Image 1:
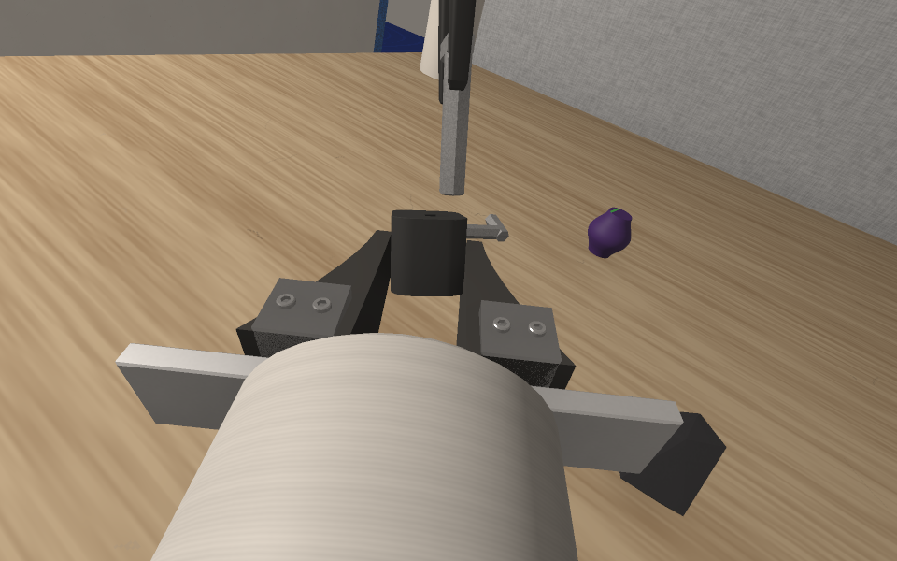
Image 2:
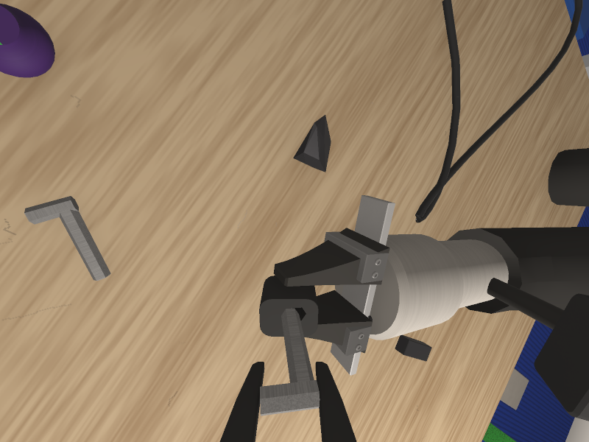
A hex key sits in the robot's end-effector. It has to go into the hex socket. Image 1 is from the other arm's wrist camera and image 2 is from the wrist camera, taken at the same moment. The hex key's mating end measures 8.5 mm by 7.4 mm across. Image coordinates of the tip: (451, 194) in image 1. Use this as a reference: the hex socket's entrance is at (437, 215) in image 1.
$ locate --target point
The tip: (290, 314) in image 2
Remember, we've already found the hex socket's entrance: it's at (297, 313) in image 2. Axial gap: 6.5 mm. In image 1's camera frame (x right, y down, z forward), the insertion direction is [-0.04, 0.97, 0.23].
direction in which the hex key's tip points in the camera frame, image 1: [-0.05, 0.94, 0.35]
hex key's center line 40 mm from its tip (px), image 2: (303, 391)
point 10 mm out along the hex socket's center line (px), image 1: (438, 182)
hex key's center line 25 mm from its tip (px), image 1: (455, 109)

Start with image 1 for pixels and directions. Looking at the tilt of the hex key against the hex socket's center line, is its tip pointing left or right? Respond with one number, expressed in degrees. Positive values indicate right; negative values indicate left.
0

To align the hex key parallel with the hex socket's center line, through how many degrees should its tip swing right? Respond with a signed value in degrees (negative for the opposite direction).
0
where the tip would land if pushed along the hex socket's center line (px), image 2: (290, 306)
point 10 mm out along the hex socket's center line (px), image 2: (297, 327)

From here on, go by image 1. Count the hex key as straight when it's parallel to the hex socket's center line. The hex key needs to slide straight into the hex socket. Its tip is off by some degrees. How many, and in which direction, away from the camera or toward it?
7 degrees, away from the camera.
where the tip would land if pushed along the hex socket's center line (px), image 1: (450, 215)

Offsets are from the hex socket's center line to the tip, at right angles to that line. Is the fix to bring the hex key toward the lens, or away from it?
Toward the lens, 4.2 mm.

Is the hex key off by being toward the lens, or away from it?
Away from the lens, 4.2 mm.

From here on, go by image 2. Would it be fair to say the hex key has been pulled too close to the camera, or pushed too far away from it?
pulled

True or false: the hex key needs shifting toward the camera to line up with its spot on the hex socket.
False
